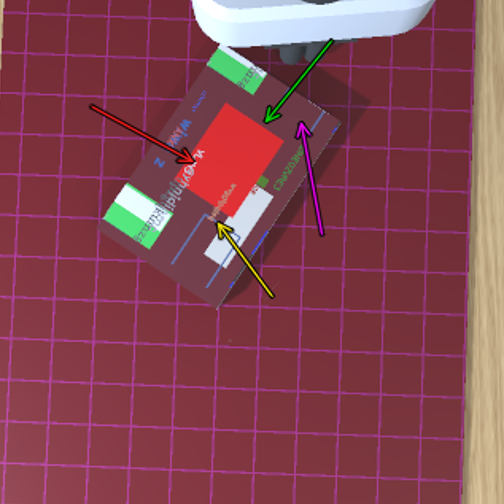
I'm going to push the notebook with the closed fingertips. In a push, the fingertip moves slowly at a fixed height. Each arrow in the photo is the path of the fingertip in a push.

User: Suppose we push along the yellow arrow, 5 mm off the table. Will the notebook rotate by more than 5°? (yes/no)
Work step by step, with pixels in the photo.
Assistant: The push goes from (272, 296) to (218, 223).
In the photo, it goes mostly up.
The center of mass is at (219, 176).
The push's line passes left of the center of mass.
Pushing up, left of the center of mass, turns it clockwise.
Answer: yes
